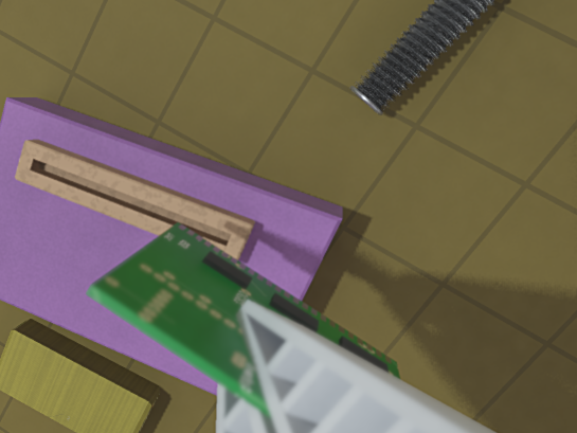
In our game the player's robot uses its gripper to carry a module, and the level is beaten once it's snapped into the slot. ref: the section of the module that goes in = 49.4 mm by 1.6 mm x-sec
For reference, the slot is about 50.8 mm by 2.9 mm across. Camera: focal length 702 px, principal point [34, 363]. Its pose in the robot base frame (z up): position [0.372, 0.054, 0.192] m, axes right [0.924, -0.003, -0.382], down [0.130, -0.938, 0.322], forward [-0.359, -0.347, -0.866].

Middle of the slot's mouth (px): [126, 200]
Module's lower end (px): [282, 293]
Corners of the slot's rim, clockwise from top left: [33, 158], [231, 234], [226, 246], [29, 170]
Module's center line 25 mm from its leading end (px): [270, 328]
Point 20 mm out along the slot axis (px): [101, 212]
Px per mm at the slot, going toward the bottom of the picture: 4.3
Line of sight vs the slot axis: 17 deg
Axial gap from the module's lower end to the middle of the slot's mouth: 21.5 mm
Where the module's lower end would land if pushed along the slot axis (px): [289, 270]

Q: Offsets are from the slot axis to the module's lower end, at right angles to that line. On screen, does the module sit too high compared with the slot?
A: No

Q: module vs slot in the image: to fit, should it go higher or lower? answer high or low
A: high

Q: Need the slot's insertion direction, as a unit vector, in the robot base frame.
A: [0.00, 0.00, -1.00]

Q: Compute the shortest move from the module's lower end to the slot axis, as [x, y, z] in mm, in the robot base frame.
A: [-37.9, 13.5, 0.0]

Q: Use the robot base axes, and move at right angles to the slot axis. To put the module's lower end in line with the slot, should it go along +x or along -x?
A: -x

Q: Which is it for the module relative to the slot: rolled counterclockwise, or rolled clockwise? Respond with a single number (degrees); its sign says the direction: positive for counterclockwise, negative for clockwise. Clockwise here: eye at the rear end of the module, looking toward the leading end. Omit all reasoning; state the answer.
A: -11

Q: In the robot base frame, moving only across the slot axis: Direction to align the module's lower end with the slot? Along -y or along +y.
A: +y

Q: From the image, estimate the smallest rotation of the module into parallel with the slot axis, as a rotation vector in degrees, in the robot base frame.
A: [0, 0, 0]
